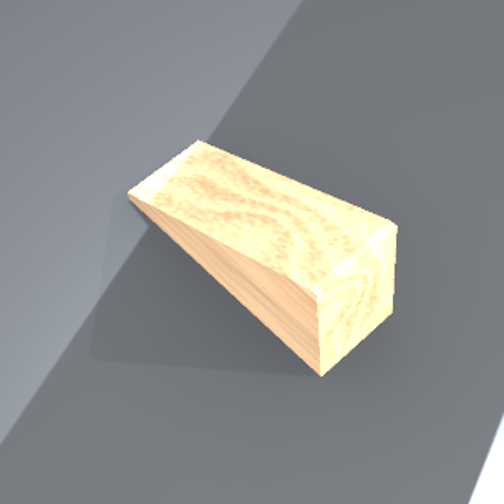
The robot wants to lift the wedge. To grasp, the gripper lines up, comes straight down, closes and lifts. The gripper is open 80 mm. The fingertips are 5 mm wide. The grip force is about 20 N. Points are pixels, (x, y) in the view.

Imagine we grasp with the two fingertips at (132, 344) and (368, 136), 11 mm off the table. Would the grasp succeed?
Yes
